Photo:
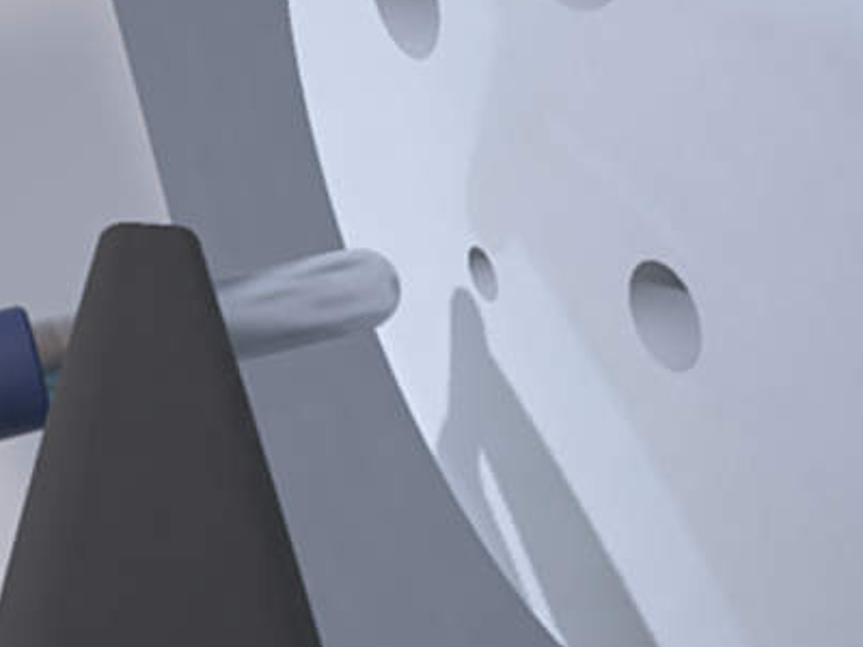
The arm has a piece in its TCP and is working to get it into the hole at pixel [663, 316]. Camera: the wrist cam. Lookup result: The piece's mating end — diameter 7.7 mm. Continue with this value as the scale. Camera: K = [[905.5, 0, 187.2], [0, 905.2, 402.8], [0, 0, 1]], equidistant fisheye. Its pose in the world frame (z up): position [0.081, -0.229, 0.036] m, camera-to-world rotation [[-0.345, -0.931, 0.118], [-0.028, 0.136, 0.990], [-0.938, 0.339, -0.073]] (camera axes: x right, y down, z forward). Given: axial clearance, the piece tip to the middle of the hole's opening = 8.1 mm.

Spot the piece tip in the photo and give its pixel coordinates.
[395, 281]

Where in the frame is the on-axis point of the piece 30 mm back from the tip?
[76, 356]

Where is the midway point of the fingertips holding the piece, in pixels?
[138, 311]

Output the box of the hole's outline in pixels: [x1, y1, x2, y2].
[628, 259, 701, 372]

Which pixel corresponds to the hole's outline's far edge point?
[633, 323]

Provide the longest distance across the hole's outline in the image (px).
118 px

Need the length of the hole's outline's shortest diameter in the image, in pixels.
64 px

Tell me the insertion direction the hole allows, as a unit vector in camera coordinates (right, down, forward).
[0.94, -0.34, 0.07]

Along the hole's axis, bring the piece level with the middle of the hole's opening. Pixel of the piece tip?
[471, 255]

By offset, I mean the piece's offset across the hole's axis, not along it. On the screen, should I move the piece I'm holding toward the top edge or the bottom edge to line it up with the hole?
bottom

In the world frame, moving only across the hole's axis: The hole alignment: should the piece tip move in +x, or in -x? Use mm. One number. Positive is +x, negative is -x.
-12.6

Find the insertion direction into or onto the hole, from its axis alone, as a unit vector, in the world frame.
[0.00, 0.00, -1.00]

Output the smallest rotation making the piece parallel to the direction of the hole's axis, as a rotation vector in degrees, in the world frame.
[-8, -5, 0]

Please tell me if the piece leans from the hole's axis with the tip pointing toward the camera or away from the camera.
away

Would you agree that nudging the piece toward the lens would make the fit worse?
No

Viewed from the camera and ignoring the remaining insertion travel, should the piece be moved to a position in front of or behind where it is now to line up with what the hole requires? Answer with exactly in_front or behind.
in_front

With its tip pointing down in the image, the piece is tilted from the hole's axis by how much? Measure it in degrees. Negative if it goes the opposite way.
5

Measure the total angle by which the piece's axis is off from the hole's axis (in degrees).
9°
